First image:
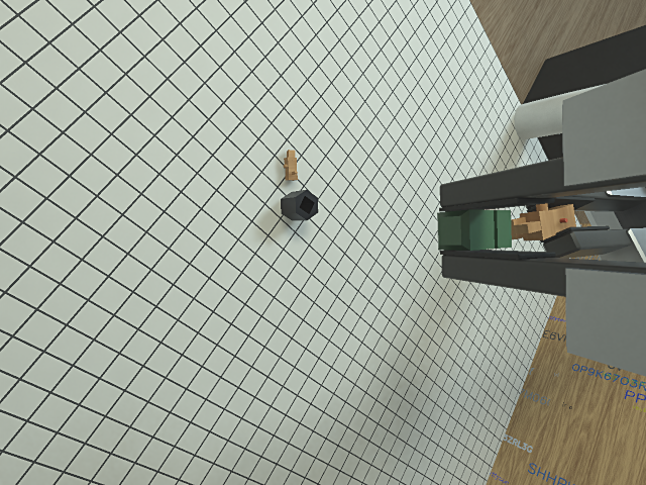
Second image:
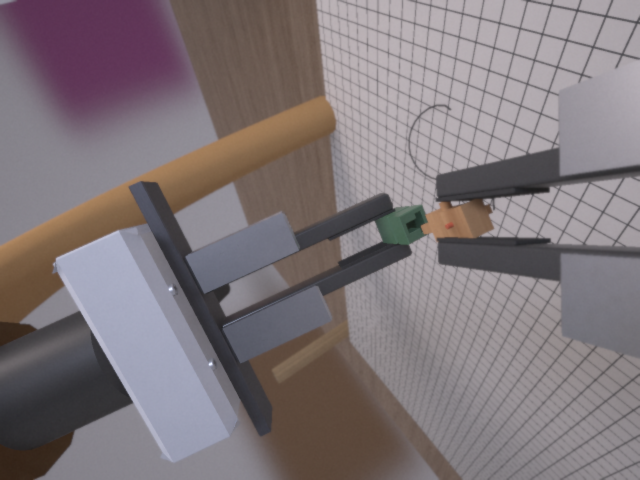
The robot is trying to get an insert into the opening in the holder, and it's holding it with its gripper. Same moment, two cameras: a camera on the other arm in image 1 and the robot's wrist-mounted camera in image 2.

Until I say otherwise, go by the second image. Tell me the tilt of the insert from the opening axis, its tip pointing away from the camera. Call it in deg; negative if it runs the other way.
7
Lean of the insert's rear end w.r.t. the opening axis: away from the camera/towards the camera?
towards
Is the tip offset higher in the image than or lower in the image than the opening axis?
lower
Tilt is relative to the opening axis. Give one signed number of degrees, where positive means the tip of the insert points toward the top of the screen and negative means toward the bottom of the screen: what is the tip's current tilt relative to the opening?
-5
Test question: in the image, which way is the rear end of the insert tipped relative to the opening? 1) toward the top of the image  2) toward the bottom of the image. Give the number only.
1
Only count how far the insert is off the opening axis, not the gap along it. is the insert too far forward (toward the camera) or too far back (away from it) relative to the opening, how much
too far forward, 1 mm
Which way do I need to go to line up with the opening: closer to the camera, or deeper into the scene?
Deeper into the scene.
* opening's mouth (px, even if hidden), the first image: (495, 229)
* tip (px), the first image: (518, 229)
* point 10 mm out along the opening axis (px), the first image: (511, 229)
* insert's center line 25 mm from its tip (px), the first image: (558, 220)
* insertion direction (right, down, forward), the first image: [-0.85, 0.04, -0.53]
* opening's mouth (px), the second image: (416, 224)
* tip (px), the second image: (430, 226)
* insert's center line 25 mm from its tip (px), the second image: (469, 218)
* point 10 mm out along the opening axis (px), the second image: (430, 224)
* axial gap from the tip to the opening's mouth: 12 mm
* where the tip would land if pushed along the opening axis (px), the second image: (413, 226)
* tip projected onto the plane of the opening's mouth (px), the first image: (499, 229)
